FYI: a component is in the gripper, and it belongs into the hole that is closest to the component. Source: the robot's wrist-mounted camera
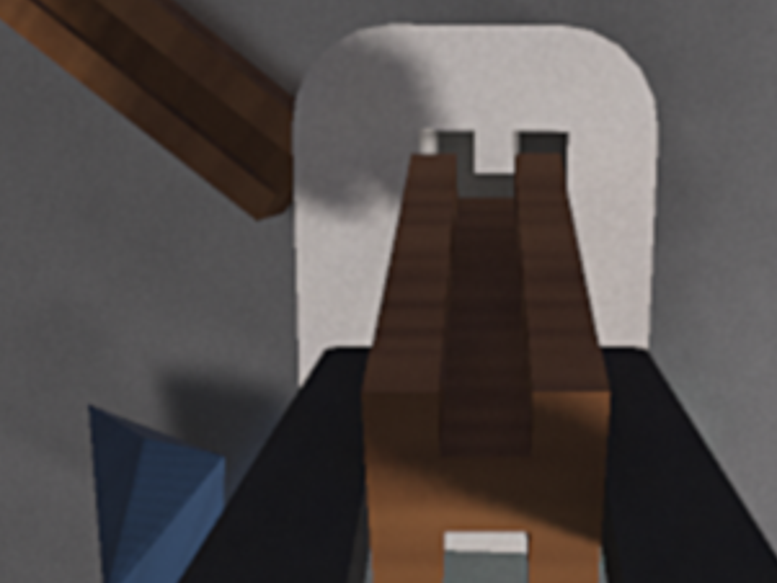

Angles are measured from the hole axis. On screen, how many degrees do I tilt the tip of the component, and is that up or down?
16°, down
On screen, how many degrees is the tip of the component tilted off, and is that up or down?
16°, up
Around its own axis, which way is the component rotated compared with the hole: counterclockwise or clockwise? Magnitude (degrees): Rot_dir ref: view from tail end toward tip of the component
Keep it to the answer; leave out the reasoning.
0°
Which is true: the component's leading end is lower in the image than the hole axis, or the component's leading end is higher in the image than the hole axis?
lower
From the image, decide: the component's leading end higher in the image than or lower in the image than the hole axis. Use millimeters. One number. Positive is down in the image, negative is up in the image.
+1
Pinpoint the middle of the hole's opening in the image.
[493, 205]
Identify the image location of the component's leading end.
[485, 223]
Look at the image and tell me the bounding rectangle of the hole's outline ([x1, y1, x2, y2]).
[419, 129, 568, 280]
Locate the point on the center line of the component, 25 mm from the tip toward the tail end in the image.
[485, 322]
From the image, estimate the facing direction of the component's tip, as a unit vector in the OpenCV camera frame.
[0.00, -0.47, 0.88]
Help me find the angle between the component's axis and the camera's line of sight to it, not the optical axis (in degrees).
20°
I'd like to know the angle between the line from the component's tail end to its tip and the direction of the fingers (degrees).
0°
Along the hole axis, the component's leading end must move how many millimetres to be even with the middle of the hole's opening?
Hard to tell when looking along the axis: roughly 5 to 19 mm. A side view would help.
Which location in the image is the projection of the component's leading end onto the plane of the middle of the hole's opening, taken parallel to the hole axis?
[492, 216]
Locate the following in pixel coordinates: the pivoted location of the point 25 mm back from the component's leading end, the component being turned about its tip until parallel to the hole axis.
[463, 247]
